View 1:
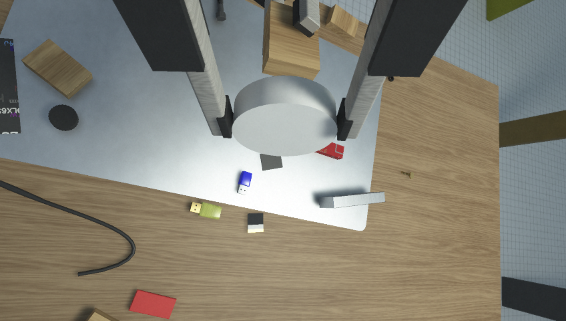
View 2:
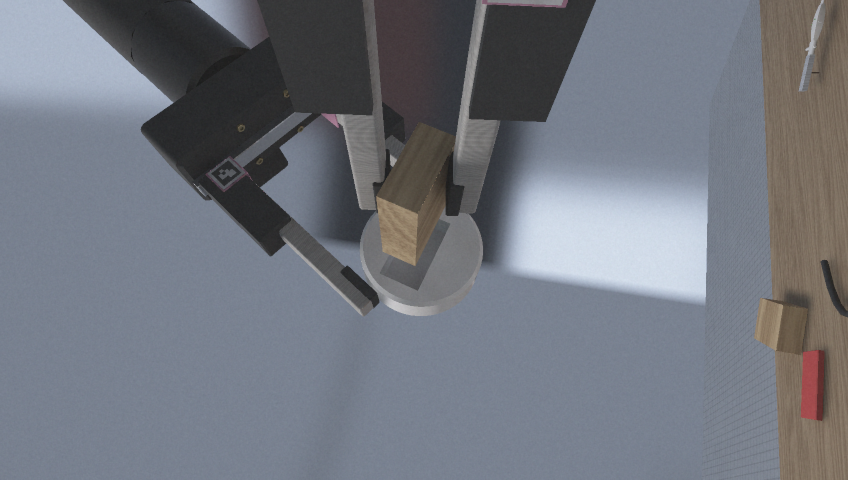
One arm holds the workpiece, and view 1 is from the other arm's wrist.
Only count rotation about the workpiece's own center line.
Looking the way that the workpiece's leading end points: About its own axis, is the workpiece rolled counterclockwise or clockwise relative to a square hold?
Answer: clockwise

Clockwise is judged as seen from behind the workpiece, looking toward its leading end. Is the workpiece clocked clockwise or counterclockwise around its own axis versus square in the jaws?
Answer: clockwise

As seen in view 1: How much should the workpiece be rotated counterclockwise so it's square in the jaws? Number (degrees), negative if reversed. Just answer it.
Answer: -23.3

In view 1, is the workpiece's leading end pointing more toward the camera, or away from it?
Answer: toward
